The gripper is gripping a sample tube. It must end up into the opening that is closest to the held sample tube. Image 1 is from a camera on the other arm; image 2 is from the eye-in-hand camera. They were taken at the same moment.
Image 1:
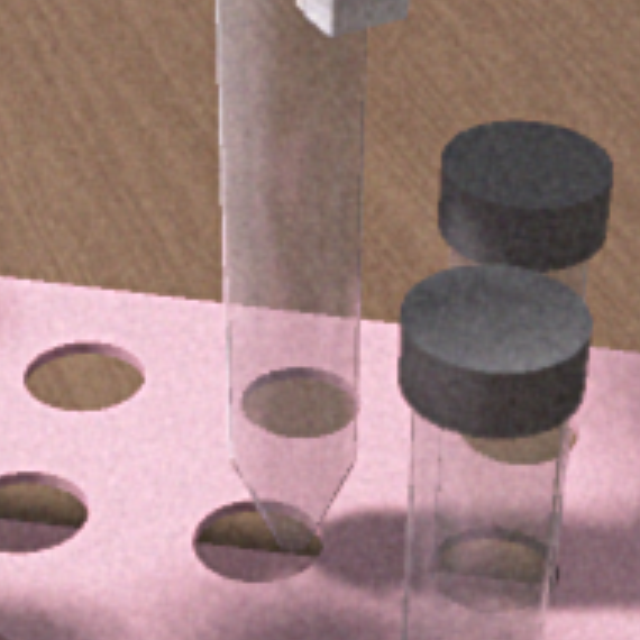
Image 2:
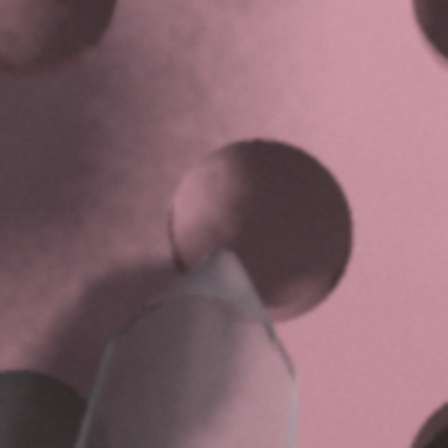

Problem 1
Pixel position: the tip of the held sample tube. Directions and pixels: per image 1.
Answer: x=293, y=540
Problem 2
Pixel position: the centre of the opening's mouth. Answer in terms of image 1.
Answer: x=258, y=540
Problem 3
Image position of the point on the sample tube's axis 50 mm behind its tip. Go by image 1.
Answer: x=292, y=217
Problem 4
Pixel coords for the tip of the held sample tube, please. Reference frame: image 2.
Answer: x=220, y=272
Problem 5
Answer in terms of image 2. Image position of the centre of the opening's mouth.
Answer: x=260, y=231
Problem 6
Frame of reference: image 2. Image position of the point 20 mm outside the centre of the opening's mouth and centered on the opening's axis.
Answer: x=237, y=397
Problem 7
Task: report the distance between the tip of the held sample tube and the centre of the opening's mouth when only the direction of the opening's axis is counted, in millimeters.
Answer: 1.0 mm
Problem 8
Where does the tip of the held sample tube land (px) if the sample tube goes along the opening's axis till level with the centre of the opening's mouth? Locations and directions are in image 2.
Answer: x=222, y=264
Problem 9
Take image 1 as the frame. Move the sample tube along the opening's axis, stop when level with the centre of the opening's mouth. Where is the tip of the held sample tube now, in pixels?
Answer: x=293, y=545
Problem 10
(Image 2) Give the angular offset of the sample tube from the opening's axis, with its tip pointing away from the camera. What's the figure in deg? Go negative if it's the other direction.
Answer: +0.2
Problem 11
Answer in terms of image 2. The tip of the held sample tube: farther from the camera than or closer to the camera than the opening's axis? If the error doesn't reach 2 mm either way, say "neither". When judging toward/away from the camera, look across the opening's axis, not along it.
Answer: farther
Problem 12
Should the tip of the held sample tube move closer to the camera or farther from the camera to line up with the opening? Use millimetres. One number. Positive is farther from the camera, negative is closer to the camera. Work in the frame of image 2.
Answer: -3.7
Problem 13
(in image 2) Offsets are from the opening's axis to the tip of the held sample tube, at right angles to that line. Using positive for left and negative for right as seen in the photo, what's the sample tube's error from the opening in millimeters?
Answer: +3.1 mm
